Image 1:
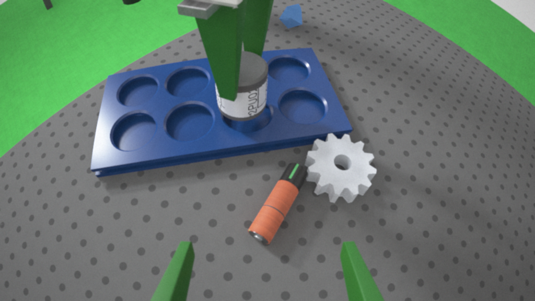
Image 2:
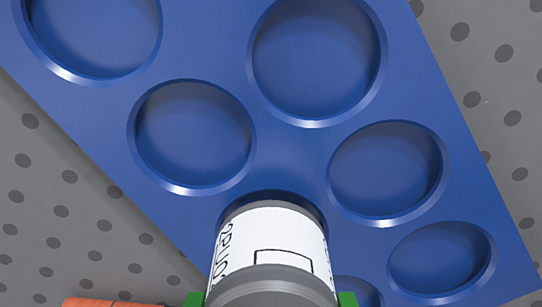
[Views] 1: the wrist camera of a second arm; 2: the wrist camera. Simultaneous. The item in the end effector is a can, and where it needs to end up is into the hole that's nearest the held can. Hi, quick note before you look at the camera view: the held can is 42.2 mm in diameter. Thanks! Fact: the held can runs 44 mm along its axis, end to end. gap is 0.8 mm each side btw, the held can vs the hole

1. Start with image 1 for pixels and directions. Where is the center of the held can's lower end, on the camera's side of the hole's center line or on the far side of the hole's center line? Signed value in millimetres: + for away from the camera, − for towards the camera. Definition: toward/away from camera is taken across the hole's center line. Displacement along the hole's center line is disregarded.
2

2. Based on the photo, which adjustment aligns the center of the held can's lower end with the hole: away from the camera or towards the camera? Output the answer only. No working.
Towards

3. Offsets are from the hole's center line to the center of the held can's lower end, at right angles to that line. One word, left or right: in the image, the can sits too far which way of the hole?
left
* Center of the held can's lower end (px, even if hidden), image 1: [241, 104]
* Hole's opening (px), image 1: [247, 111]
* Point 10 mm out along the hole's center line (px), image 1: [246, 104]
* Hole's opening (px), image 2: [271, 237]
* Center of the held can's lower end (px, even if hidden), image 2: [270, 242]
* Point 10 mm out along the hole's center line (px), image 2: [271, 254]
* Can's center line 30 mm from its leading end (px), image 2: [270, 301]
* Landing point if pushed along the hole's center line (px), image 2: [270, 228]
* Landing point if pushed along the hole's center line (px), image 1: [242, 110]

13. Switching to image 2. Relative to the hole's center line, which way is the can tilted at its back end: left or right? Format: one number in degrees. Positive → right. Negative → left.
0
